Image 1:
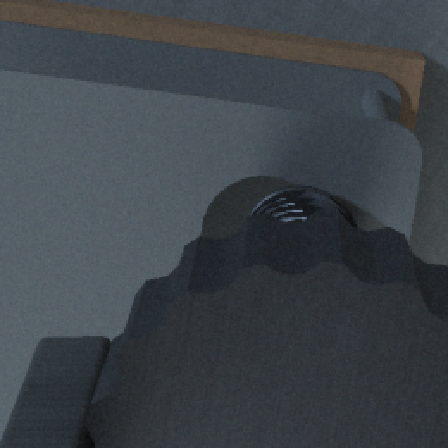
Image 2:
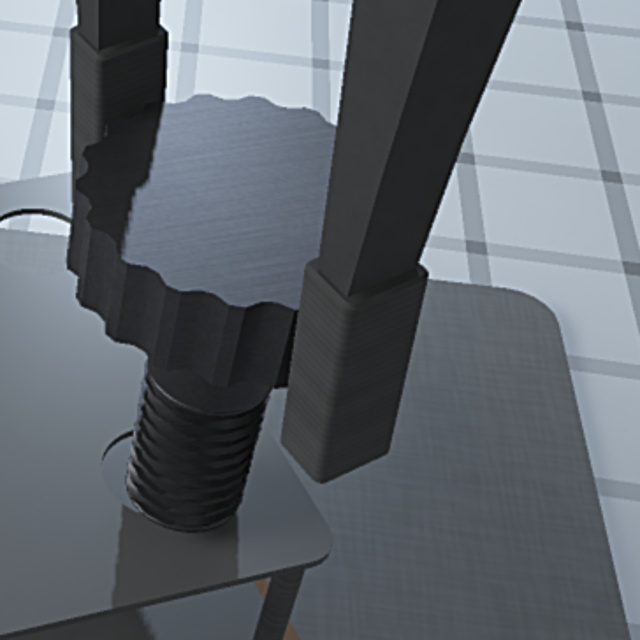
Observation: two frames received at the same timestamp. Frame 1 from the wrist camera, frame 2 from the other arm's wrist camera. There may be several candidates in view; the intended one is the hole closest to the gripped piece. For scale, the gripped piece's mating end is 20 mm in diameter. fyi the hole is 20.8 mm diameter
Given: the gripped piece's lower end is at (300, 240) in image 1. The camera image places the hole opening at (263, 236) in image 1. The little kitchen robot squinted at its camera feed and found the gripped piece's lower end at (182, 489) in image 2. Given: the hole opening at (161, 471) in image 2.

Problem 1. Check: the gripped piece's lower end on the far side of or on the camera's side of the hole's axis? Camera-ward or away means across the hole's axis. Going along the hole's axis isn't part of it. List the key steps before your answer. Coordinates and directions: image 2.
Image 2: leading end at (182, 489), hole at (161, 471)
Image 1: leading end at (300, 240), hole at (263, 236)
Let g be the gap along the axis, d the offset away from image 2's camera, and s the offset to the right in image 2
s ≈ 4.0 mm
In image 2 it looks -2.2 mm out along the axis: 0.67 g + 0.74 d - 0.01 s = -2.2
In image 1 it looks 0.3 mm out along the axis: 0.38 g - 0.55 d - 0.75 s = 0.3
Solving: g = 1.9 mm, d = -4.7 mm
=> camera's side
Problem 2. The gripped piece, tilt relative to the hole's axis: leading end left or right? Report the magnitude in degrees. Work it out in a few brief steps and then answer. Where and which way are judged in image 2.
Leading end at (182, 489)
50 mm back along its center line: (231, 266)
If it were straight, that would be at (231, 266)
The difference has a component of 0.0 px right
At about 7.02 px/mm, that's 0.0 / 7.02 = 0.0 mm
Its back end leans asin(0.0 / 50) = 0° that way
=> 0°
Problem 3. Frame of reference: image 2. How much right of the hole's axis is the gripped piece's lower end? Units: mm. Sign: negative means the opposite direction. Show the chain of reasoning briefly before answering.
Leading end at (182, 489), hole at (161, 471)
Gap along the axis ≈ 1.9 mm
Pushed straight in, it lands at (181, 497)
Its miss has a component of 24.2 px right
Scale that way ≈ 5.99 px/mm
Offset = 24.2 / 5.99 = 4.0 mm
=> 4.0
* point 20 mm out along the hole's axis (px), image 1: (259, 288)
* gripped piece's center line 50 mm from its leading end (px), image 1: (303, 405)
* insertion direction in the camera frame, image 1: [0.01, -0.13, 0.99]
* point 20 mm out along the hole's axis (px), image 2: (178, 390)
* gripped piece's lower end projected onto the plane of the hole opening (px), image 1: (300, 235)
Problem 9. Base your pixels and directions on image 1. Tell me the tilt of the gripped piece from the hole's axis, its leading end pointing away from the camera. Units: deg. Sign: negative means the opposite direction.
0
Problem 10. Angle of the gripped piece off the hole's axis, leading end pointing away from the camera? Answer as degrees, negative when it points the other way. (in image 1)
0
